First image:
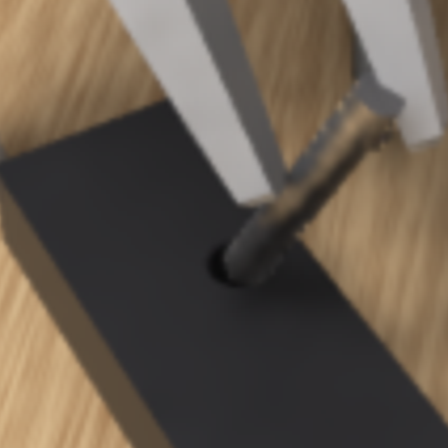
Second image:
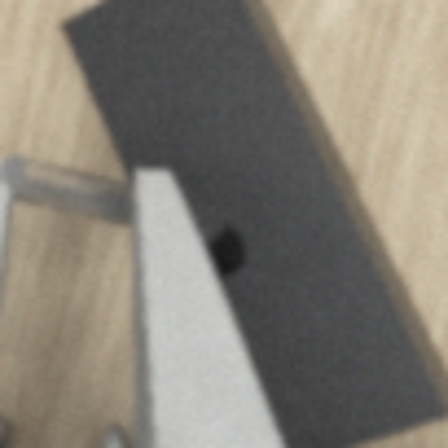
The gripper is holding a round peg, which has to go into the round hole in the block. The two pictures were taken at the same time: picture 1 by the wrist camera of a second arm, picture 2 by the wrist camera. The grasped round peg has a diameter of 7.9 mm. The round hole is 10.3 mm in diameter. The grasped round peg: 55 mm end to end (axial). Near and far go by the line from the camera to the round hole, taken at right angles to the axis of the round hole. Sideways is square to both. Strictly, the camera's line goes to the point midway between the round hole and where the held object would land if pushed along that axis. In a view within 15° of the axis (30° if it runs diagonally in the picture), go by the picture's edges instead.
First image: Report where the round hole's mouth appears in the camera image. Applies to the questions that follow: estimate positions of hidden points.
(238, 262)
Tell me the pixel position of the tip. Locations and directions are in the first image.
(235, 277)
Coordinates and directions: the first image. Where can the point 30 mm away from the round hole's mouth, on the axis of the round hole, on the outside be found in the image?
(232, 131)
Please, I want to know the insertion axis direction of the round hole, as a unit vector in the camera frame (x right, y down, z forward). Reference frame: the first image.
[0.01, 0.79, 0.61]
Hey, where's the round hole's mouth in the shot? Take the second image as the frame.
(218, 251)
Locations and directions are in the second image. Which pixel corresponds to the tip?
(219, 227)
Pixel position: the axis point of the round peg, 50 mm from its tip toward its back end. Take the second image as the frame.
(34, 182)
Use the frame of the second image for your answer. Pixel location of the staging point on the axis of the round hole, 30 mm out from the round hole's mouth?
(170, 268)
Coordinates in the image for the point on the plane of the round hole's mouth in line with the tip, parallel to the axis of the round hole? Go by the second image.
(222, 226)
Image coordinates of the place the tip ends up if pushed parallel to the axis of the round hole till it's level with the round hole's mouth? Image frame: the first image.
(236, 284)
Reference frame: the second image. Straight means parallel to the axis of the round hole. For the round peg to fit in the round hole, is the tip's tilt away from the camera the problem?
No
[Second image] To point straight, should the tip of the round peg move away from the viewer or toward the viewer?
away
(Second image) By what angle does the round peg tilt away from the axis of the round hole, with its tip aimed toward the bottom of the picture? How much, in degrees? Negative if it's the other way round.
20
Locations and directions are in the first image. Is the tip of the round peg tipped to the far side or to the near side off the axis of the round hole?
Far side
